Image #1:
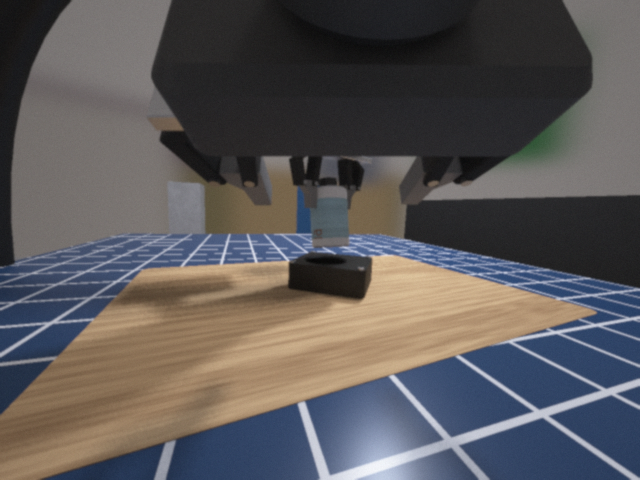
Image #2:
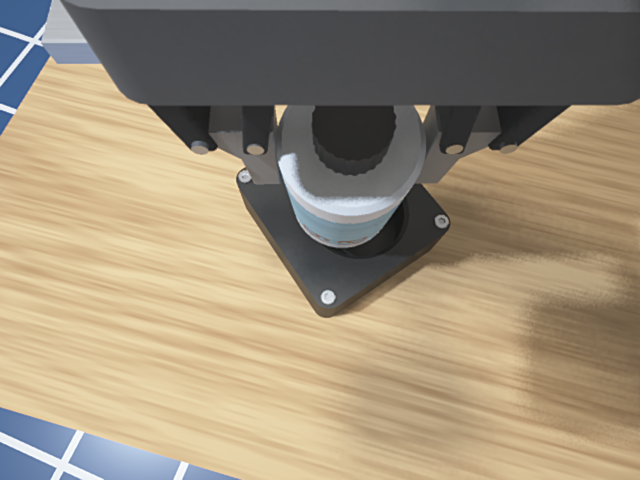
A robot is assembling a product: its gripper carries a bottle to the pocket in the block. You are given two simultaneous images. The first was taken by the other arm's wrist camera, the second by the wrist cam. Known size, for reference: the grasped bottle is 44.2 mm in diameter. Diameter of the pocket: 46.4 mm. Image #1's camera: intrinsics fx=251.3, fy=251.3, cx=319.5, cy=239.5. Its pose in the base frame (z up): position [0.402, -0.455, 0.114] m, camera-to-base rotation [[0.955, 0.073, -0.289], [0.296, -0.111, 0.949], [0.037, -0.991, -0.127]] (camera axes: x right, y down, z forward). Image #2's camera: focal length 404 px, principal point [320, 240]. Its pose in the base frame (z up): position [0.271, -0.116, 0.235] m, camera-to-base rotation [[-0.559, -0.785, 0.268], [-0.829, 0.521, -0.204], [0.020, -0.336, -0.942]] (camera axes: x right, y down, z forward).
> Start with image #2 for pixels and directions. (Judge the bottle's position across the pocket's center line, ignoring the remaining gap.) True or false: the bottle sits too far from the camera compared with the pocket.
False
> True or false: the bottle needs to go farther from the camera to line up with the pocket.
True
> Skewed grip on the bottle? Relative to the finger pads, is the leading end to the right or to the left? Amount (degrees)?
Right, 2°
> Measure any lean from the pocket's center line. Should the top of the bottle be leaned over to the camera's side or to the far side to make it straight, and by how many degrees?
To the far side, 11 degrees.
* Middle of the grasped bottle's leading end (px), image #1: [330, 247]
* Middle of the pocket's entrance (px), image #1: [325, 259]
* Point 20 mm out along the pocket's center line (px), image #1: [326, 242]
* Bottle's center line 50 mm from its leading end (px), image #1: [328, 205]
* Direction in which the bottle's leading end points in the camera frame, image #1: [0.05, 1.00, -0.04]
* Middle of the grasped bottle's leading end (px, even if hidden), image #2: [341, 200]
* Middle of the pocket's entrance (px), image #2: [357, 209]
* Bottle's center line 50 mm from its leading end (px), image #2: [347, 161]
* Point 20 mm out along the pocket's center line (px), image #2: [362, 191]
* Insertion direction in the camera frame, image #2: [-0.02, 0.34, 0.94]
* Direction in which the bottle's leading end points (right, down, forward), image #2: [0.01, 0.16, 0.99]
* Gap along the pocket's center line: 13.8 mm
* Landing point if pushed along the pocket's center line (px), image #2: [339, 212]
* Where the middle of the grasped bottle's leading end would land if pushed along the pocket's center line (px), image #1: [330, 258]
